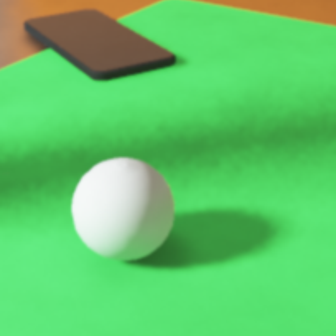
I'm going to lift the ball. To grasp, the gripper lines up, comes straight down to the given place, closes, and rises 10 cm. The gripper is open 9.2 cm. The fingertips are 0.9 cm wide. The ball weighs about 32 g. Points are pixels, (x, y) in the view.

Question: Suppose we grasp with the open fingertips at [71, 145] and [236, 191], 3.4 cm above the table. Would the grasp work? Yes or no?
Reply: No
